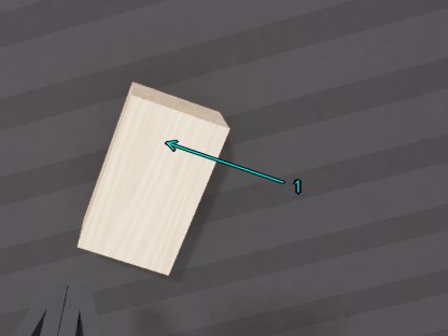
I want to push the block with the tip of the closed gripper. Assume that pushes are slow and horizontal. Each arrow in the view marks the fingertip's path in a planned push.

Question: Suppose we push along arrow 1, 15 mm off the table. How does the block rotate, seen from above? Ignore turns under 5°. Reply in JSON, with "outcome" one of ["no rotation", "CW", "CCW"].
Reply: {"outcome": "CCW"}
